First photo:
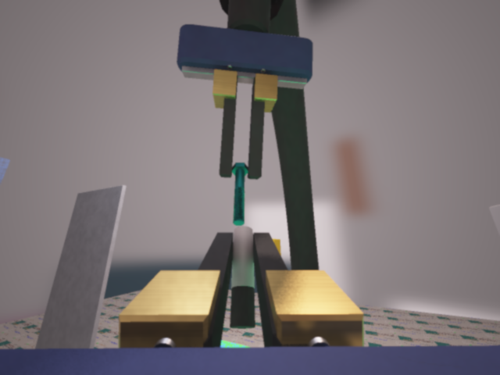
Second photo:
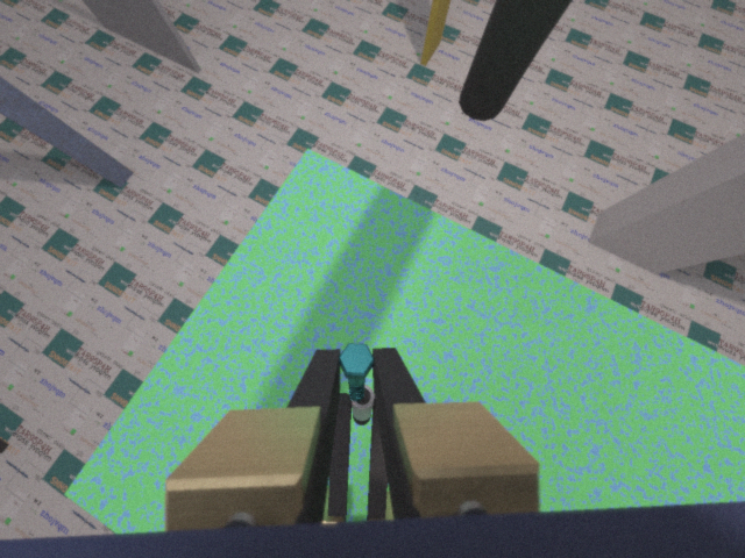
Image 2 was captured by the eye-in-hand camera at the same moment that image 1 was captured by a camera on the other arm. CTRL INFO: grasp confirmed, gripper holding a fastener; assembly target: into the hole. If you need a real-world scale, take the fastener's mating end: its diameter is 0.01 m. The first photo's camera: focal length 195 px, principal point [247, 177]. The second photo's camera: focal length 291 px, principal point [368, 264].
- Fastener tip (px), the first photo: [238, 223]
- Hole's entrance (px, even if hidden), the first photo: [243, 230]
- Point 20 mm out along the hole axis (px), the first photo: [243, 209]
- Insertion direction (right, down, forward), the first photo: [0.01, 0.75, -0.66]
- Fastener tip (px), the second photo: [356, 394]
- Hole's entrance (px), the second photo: [362, 396]
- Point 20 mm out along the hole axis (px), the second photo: [363, 387]
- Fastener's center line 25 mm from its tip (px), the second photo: [356, 382]
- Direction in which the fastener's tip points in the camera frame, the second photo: [-0.03, 0.62, 0.79]
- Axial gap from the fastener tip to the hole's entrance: 5.9 mm
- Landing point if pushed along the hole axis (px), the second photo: [356, 396]
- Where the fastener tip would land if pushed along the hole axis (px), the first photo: [238, 229]
